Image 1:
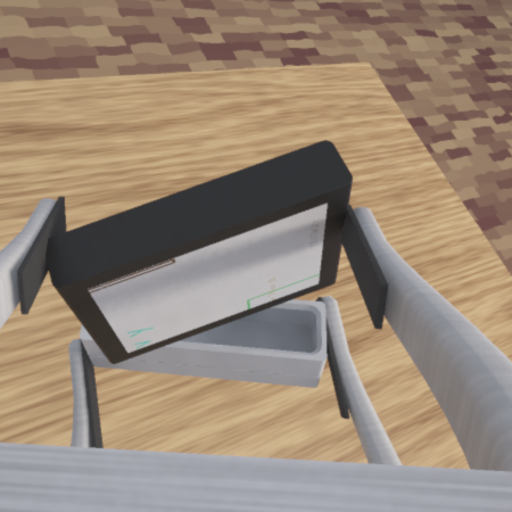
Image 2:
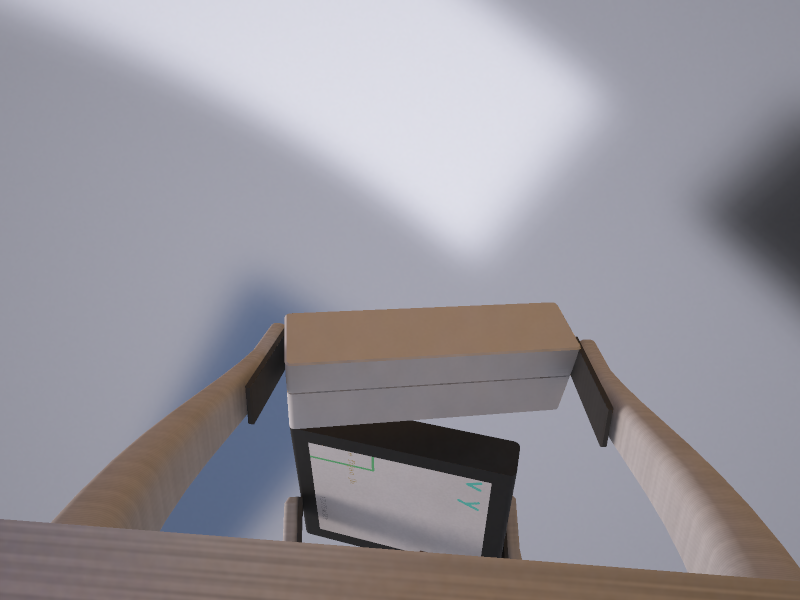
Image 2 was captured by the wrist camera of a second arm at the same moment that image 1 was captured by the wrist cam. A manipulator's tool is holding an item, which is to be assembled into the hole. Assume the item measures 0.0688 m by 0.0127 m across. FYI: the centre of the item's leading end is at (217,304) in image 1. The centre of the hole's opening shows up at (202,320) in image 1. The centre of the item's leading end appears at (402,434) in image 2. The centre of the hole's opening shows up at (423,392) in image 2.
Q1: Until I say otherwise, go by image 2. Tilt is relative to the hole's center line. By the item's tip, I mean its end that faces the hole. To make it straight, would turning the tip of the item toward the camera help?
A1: Yes

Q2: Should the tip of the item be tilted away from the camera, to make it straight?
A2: No

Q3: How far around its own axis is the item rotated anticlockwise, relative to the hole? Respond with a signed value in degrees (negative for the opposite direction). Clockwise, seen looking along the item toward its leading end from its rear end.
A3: +24.3

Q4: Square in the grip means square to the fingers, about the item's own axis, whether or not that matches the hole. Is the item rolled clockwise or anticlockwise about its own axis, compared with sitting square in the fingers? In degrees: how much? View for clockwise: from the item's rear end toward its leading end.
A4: Anticlockwise, 21.0°

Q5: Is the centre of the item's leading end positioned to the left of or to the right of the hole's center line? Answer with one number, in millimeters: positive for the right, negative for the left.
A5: -4

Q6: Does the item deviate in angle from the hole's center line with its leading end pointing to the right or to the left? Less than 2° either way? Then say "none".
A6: Left

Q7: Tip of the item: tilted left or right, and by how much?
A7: Left by 4.7°

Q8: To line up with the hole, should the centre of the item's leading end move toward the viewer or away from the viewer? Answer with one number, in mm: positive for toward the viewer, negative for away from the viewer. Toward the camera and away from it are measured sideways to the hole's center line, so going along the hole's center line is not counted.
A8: -3

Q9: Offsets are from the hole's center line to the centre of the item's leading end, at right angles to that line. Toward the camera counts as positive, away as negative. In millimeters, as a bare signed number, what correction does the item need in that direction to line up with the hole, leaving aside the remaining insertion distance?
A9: -3
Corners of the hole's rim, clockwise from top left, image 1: (96,291), (316,309), (317,351), (88,331)
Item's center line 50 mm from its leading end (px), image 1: (198,221)
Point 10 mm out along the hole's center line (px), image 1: (201,306)
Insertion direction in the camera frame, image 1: [0.09, 0.60, 0.79]
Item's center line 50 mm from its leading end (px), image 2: (401,532)
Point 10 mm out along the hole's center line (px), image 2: (420,415)
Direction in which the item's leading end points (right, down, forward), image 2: [0.00, -0.82, -0.58]
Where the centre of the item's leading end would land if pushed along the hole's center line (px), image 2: (406,398)
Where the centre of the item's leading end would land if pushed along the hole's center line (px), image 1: (218,327)

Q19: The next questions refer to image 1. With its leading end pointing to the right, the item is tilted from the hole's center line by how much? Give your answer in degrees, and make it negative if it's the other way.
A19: +4.2

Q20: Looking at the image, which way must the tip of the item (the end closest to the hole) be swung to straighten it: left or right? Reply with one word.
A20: left

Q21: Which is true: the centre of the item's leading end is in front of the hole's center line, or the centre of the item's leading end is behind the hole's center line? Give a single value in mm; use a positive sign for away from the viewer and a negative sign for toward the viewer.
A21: -3
